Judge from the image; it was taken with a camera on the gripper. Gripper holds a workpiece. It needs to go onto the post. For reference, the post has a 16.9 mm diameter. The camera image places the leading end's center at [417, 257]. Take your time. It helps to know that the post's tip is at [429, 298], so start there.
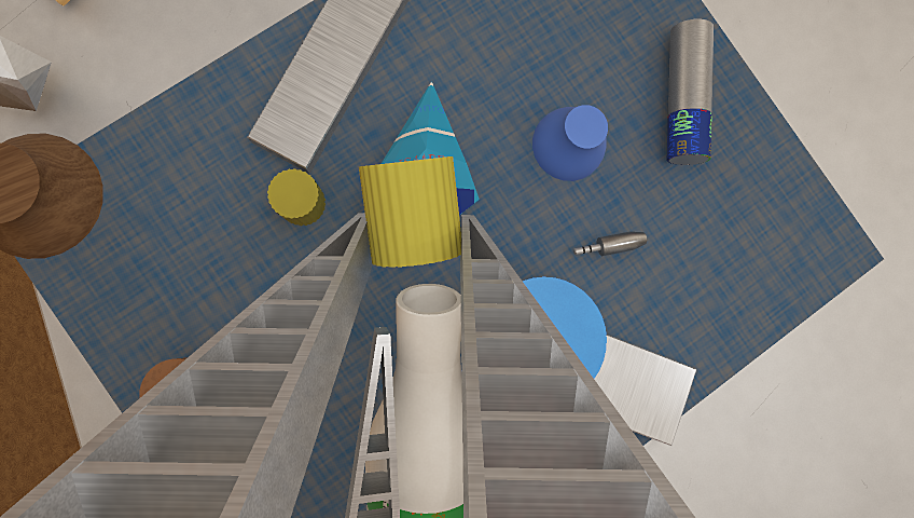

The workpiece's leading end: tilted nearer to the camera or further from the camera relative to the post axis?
nearer

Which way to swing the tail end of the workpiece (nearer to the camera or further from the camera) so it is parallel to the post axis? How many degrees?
15° nearer

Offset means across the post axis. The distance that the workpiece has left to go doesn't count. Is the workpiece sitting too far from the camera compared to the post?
Yes

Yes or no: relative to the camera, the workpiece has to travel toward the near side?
Yes

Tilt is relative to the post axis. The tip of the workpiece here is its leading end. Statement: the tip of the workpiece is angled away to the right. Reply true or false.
true

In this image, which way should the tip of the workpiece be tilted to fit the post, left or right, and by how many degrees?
Left, 7 degrees

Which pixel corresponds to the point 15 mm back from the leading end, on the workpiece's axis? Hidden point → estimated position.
[410, 197]

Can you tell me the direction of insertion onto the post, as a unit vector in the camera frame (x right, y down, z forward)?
[-0.03, 0.90, 0.43]

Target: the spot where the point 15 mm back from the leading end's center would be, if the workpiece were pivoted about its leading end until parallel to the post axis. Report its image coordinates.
[418, 200]

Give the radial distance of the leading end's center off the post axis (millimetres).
4

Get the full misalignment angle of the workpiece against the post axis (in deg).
17
